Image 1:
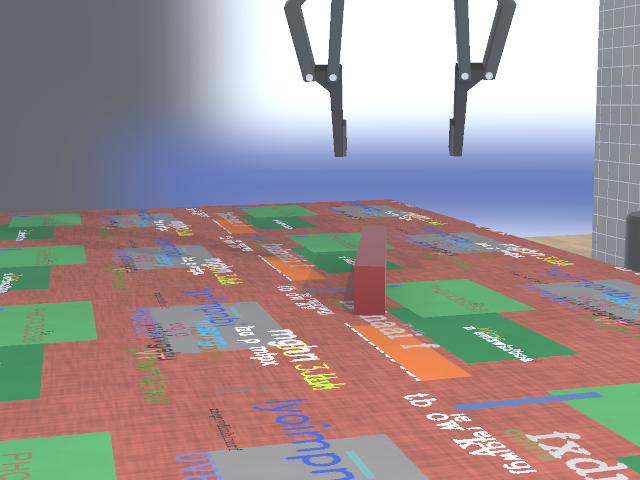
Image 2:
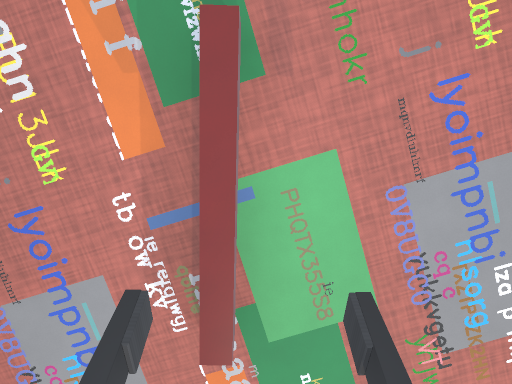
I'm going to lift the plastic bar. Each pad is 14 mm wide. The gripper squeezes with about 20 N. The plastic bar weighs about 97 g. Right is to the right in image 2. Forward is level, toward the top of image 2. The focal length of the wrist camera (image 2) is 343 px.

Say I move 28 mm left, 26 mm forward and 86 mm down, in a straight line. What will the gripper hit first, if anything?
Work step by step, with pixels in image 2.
Path of the gripper's tip: (248, 305) to (200, 191)
Height above the table: 95 mm to 9 mm
Nothing is in the way.
Answer: Nothing
